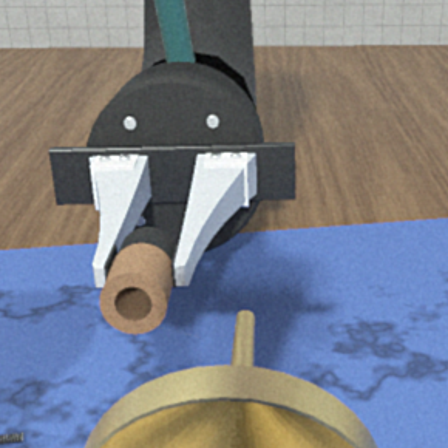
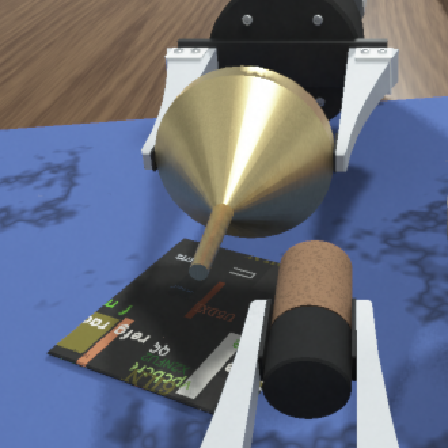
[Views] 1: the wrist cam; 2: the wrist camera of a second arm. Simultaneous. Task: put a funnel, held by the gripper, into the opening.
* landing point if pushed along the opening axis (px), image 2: x=195, y=280
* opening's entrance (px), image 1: x=133, y=304
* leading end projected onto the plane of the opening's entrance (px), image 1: x=245, y=312
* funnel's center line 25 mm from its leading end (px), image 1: x=241, y=369
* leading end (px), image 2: x=198, y=272

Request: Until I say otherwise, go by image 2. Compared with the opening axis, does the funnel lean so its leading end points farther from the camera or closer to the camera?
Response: closer

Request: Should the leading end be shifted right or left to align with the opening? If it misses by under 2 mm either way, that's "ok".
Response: right
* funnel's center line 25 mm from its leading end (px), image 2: x=218, y=224
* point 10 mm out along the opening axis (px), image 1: x=128, y=319
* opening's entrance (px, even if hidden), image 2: x=315, y=269
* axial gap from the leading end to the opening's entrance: 4 mm
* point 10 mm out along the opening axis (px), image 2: x=317, y=245
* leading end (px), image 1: x=245, y=318

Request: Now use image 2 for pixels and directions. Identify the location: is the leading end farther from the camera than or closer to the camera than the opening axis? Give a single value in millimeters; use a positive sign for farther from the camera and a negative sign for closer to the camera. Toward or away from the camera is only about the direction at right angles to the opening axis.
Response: 10

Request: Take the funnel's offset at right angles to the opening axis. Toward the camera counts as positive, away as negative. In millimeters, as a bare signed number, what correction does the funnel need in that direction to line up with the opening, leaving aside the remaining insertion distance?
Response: 10

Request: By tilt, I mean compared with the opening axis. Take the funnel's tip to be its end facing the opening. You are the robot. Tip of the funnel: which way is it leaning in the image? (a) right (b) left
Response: b

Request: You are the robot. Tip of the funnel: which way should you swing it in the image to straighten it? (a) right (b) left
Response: a
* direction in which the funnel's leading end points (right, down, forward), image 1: [0.00, -0.55, 0.84]
